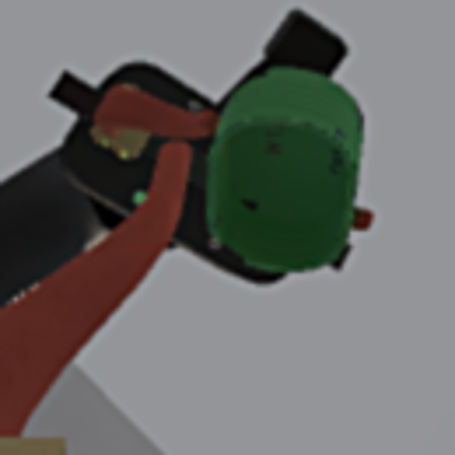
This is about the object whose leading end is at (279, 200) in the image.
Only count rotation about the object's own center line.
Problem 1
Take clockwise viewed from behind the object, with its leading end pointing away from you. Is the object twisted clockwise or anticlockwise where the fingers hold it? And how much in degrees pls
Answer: 30.2° clockwise
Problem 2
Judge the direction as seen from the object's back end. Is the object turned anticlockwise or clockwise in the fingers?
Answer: Clockwise
